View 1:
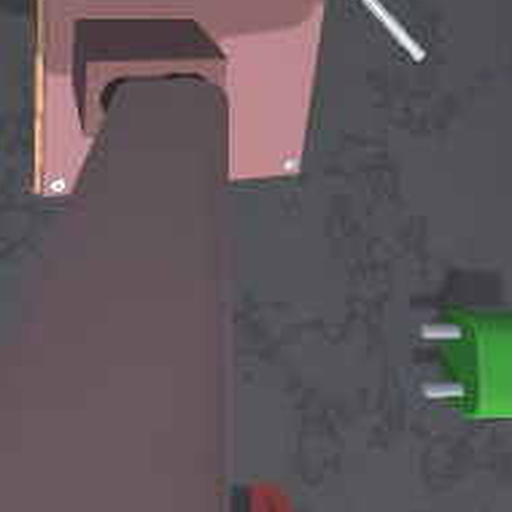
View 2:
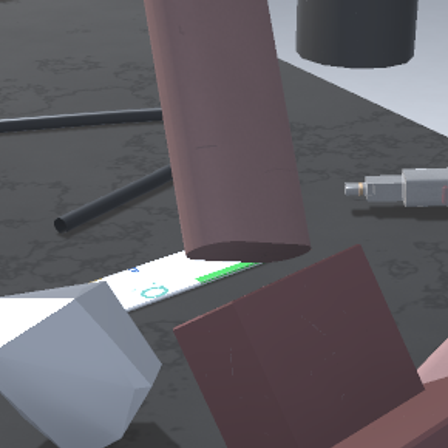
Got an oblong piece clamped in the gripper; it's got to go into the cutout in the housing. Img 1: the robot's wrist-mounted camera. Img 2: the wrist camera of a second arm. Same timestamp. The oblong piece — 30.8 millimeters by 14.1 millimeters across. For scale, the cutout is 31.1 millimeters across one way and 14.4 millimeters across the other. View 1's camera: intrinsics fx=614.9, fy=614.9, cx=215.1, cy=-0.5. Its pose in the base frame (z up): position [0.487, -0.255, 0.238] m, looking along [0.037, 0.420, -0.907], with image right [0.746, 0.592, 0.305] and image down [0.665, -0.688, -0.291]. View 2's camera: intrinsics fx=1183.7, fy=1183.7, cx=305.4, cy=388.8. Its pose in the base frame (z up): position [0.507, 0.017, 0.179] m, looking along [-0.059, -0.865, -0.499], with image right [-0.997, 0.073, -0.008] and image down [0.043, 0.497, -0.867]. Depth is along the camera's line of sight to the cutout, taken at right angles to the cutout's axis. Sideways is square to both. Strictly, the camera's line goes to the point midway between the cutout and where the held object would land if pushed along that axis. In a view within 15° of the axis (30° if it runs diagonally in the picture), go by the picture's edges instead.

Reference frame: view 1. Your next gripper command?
Swing the oblong piece's tail end 16.2° right and 9.7° to the far side, pivoting on its tip. Turn it 5.1° clockwise, as seen from its tail end. Shift the oblong piece 2.3 mm left. Then slide it straight in.
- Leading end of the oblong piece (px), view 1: [170, 104]
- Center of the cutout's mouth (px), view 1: [157, 97]
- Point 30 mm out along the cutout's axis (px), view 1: [185, 153]
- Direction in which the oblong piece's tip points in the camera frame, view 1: [0.02, -0.26, 0.97]
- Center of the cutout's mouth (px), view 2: [267, 285]
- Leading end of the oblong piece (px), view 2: [250, 252]
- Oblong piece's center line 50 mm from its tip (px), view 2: [211, 27]
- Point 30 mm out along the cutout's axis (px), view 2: [207, 154]
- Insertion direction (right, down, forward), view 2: [0.41, 0.91, 0.09]
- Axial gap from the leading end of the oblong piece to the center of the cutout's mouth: 7.7 mm
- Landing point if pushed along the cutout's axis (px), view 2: [265, 285]
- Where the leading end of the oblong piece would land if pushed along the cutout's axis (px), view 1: [163, 92]
